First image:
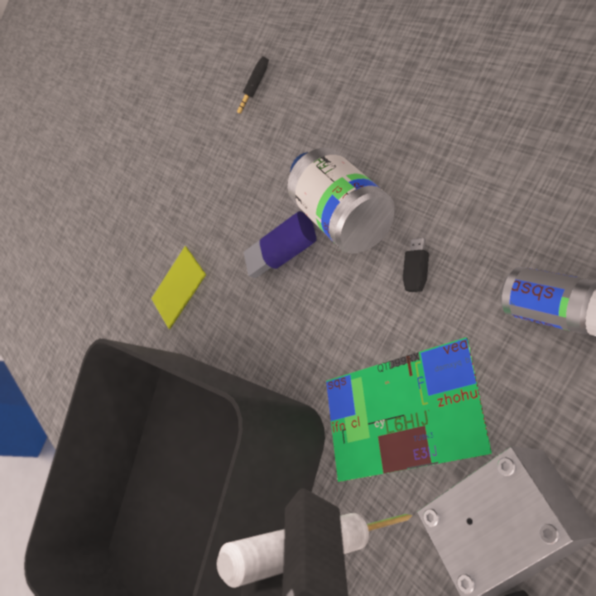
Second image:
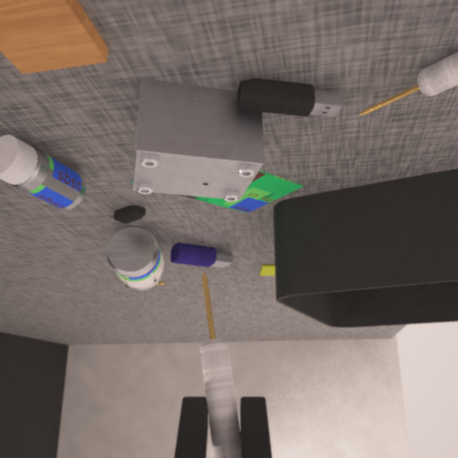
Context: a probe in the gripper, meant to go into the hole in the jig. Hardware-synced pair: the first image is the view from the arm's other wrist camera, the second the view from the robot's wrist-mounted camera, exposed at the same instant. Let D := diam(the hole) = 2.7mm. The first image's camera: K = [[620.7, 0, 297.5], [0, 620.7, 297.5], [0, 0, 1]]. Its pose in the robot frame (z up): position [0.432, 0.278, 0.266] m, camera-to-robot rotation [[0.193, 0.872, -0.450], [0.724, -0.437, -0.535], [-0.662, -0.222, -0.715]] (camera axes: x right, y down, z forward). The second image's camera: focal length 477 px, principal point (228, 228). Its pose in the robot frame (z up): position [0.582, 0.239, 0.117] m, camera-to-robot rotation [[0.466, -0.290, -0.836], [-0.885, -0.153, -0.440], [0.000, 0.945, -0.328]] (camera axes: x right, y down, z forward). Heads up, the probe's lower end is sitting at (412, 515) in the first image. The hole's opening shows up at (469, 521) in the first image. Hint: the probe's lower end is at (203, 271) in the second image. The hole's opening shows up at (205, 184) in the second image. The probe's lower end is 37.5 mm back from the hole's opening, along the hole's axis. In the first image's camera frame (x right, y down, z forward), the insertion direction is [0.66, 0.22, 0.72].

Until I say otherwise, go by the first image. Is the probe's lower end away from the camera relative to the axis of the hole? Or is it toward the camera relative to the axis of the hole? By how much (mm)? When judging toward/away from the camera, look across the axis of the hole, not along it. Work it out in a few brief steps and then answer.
The first image: tip at (412, 515), hole at (469, 521)
The second image: tip at (203, 271), hole at (205, 184)
Let g be the gap along the axis, d the offset away from the first image's camera, and s the offset downward in the first image
s ≈ -3.2 mm
In the first image it looks 18.9 mm out along the axis: 0.45 g + 0.89 d + 0.01 s = 18.9
In the second image it looks 35.7 mm out along the axis: 0.91 g + 0.24 d - 0.34 s = 35.7
Solving: g = 37.4 mm, d = 2.4 mm
=> Away, 2.4 mm
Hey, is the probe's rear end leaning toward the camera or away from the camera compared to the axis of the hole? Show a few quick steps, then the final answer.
If it were straight, the probe would be seen about 32° from end-on
It's seen about 38° from end-on
Its rear end leans 38 - 32 = 6° away from the camera, so its tip points toward the camera
=> Away
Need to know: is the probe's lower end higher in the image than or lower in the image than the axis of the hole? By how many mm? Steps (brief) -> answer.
Tip at (412, 515), hole at (469, 521)
Gap along the axis ≈ 37.5 mm
Pushed straight in, it lands at (463, 512)
Its miss has a component of 9.0 px up in the image
Scale that way ≈ 2.76 px/mm
Offset = 9.0 / 2.76 = 3.3 mm
=> Higher, 3.3 mm
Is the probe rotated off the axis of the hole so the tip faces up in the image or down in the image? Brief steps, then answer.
Tip at (412, 515)
50 mm back along its center line: (310, 543)
If it were straight, that would be at (319, 520)
The difference has a component of 22.2 px down in the image
At about 3.7 px/mm, that's 22.2 / 3.7 = 6.0 mm
Its rear end leans asin(6.0 / 50) = 7° that way, so its tip points up in the image
=> Up
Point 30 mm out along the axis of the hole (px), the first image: (429, 524)
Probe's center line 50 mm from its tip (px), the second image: (221, 399)
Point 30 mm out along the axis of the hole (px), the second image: (204, 251)
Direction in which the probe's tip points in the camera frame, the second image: [-0.15, -0.92, 0.36]
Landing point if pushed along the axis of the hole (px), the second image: (205, 187)
